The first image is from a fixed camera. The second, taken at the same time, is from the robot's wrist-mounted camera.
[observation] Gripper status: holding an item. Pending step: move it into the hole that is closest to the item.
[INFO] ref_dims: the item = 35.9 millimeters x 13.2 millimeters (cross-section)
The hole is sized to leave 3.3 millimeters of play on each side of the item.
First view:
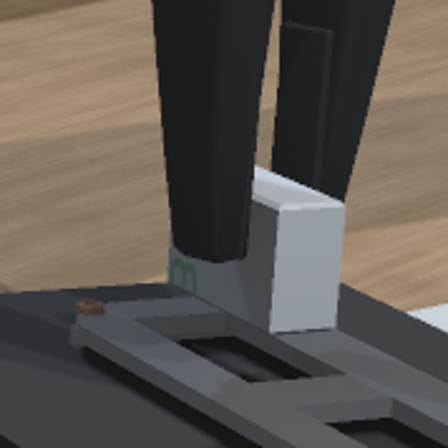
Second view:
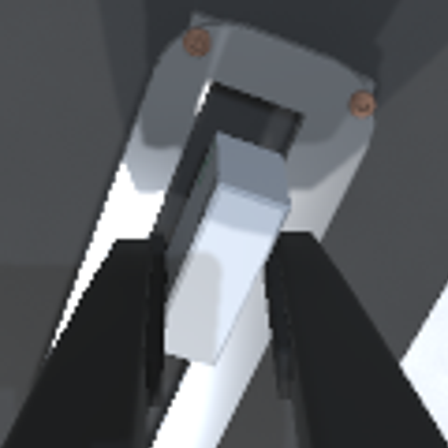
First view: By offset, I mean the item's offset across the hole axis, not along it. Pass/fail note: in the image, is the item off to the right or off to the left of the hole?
Off to the right
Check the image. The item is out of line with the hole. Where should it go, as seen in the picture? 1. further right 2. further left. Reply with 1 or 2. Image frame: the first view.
2
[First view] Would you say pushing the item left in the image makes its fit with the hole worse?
No
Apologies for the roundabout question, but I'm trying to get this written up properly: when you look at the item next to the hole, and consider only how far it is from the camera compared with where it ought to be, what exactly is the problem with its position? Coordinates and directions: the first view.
It's too close to the camera
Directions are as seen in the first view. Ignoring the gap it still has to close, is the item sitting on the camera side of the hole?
Yes
